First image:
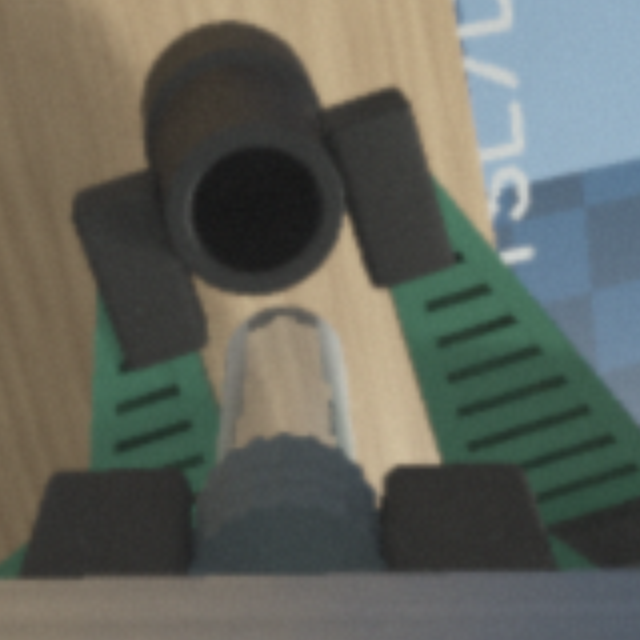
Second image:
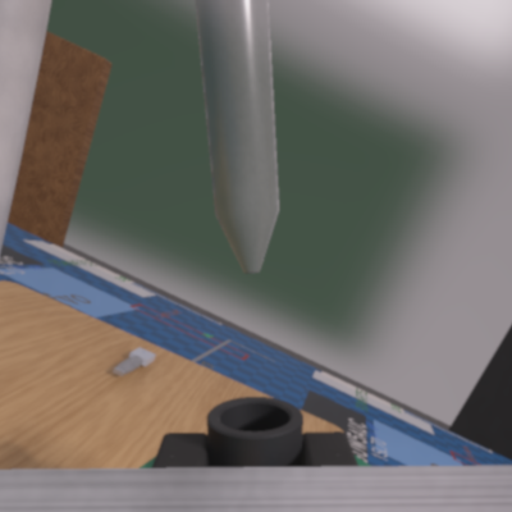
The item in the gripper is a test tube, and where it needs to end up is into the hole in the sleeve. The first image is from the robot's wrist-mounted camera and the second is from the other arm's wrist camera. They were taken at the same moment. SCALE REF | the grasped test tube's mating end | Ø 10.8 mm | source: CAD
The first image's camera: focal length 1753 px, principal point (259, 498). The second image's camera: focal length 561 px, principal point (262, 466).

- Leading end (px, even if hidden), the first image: (283, 329)
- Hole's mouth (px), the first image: (255, 212)
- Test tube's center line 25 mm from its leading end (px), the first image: (285, 424)
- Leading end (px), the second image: (251, 272)
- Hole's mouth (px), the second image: (254, 414)
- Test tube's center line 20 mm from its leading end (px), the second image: (242, 141)
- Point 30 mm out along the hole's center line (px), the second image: (253, 260)
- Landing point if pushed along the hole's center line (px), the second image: (253, 419)
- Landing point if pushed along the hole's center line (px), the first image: (258, 231)
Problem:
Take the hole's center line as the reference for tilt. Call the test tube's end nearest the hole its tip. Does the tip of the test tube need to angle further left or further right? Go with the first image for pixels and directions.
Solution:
Further left
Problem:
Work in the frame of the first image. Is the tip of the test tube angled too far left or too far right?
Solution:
Too far right
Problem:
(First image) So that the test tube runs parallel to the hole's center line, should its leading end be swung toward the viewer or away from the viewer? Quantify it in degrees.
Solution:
5 deg toward
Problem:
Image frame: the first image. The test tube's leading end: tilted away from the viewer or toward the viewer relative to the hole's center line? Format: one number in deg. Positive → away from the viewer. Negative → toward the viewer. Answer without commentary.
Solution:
5
